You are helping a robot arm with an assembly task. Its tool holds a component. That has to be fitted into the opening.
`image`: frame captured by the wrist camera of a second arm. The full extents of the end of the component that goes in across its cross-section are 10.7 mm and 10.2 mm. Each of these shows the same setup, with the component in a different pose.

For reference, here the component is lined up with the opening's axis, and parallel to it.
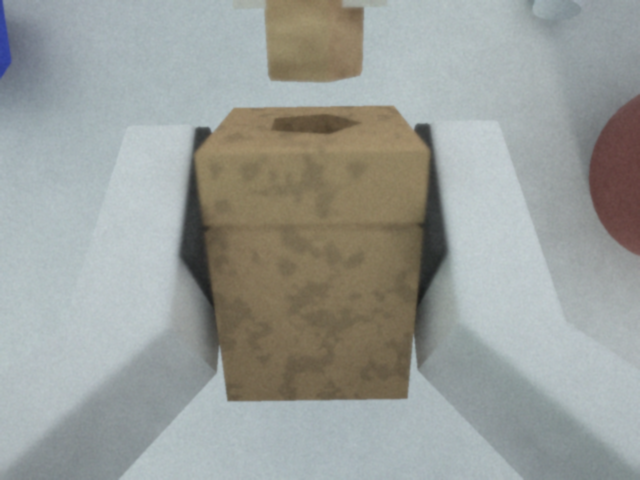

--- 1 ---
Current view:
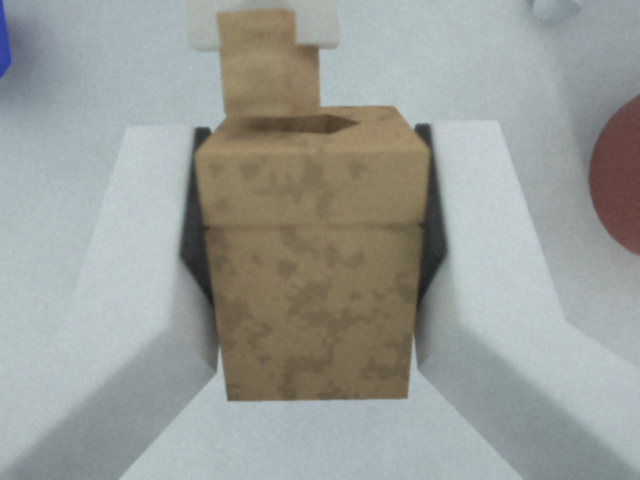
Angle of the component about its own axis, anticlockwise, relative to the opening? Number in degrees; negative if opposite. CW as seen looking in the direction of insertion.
+3
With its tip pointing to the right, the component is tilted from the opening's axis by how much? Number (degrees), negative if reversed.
0
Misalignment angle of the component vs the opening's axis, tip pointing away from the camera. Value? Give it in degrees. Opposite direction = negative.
-9
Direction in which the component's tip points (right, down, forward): [0.03, 0.96, 0.29]
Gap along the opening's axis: 2 mm

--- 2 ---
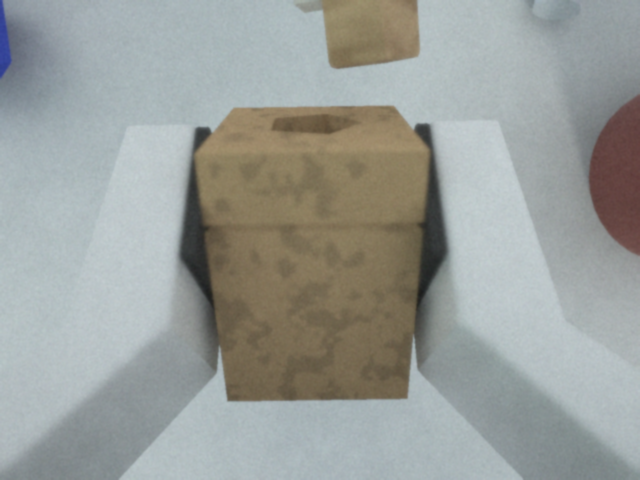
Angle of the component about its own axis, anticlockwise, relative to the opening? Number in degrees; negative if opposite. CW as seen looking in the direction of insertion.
-8
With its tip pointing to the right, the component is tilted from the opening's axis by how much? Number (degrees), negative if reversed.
+7
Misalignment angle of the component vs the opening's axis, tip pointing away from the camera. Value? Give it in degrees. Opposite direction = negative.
-8
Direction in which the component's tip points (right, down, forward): [0.12, 0.95, 0.30]
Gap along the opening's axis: 6 mm

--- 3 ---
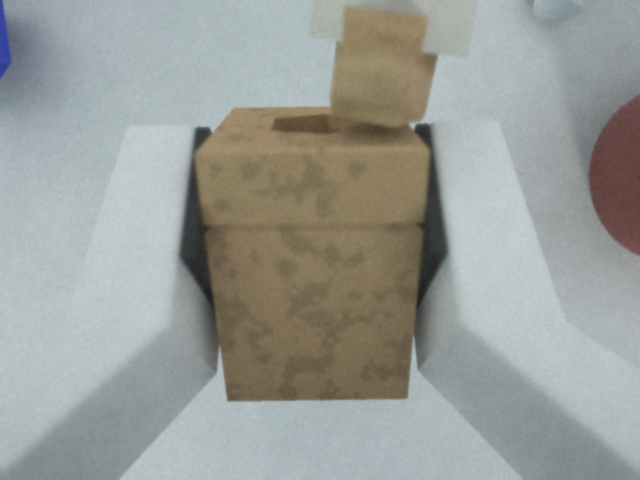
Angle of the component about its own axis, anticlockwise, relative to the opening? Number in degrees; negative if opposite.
0
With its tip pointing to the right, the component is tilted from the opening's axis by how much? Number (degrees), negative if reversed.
-8
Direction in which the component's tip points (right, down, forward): [-0.12, 0.89, 0.44]
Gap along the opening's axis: 2 mm

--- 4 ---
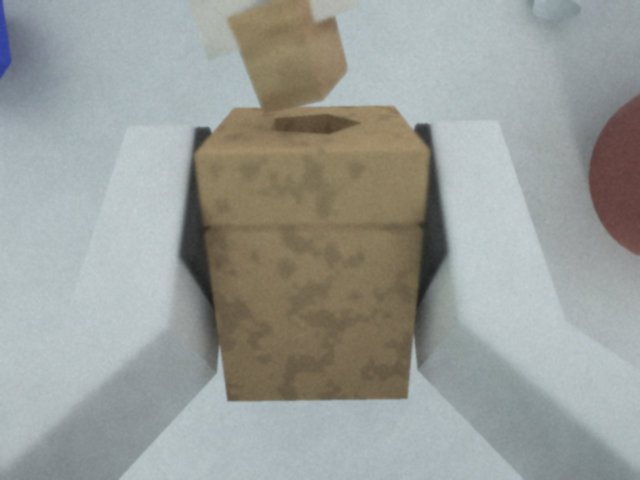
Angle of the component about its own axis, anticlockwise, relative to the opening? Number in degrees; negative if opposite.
+8
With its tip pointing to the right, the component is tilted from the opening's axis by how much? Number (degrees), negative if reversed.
+16
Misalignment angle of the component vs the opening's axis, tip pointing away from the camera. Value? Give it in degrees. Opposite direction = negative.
+14
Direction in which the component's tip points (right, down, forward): [0.28, 0.73, 0.62]
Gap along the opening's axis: 4 mm

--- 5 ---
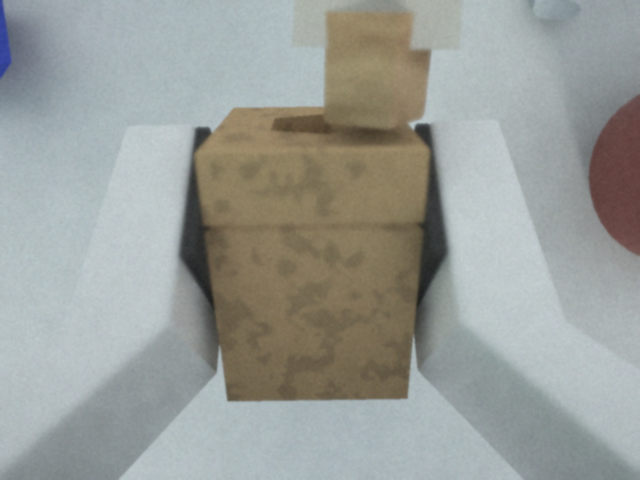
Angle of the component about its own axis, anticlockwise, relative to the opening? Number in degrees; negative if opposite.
-4
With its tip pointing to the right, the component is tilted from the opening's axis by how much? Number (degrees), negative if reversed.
-2
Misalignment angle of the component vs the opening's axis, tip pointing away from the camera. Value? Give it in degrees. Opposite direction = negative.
0
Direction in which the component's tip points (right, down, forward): [-0.01, 0.90, 0.44]
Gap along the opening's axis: 2 mm

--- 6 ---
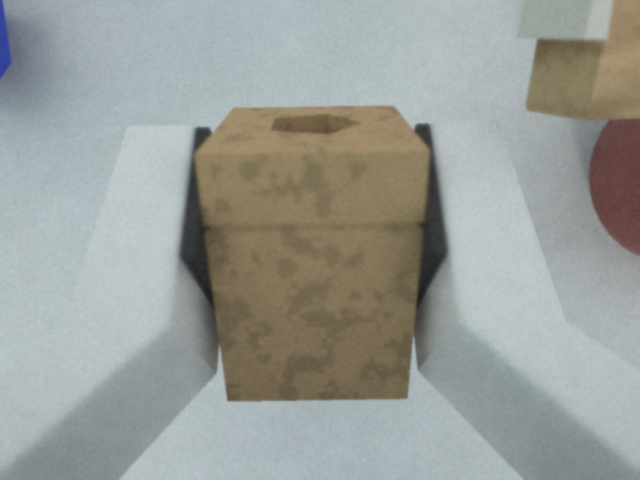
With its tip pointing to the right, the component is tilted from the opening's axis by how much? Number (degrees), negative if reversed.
-1
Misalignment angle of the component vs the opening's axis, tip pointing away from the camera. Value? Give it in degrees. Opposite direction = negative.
-2
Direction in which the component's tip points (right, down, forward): [0.00, 0.91, 0.41]
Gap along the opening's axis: 2 mm
